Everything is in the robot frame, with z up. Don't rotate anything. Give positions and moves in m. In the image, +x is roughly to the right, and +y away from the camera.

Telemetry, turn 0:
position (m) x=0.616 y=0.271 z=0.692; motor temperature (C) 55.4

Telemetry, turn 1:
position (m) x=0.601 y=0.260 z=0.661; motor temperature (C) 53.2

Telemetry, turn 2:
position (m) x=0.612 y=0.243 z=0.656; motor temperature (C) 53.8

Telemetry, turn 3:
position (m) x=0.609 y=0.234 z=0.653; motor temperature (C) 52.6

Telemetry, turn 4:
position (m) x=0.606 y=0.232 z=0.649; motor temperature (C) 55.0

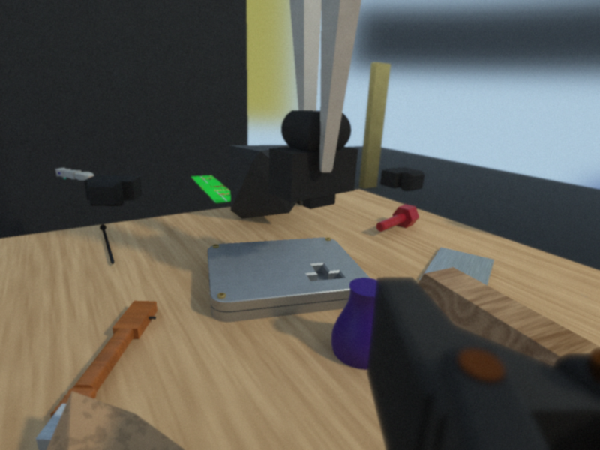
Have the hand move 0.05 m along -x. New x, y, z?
x=0.556 y=0.232 z=0.649
